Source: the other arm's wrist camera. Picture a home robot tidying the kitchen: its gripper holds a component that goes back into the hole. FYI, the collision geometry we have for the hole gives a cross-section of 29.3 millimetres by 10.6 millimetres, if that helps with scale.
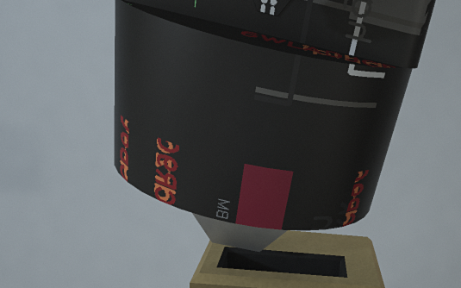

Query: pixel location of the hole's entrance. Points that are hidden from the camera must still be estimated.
x=283, y=261

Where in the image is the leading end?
x=237, y=243

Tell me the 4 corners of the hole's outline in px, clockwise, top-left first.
x=227, y=248, x=340, y=257, x=343, y=275, x=221, y=266

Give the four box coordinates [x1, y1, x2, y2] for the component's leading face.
[211, 235, 261, 252]

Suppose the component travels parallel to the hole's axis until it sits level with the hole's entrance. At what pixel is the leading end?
x=236, y=257

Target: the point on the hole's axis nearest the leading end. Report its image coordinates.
x=284, y=248

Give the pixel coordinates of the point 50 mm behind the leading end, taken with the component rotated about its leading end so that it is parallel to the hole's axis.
x=244, y=22

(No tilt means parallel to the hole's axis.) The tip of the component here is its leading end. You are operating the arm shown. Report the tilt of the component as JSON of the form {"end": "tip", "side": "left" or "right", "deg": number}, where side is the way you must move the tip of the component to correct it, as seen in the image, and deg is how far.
{"end": "tip", "side": "right", "deg": 6}

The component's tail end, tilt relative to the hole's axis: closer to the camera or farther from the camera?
Closer

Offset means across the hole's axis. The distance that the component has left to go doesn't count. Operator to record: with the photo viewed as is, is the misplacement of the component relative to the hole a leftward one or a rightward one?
Leftward

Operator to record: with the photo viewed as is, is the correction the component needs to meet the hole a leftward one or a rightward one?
Rightward

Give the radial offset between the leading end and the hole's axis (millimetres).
12 mm
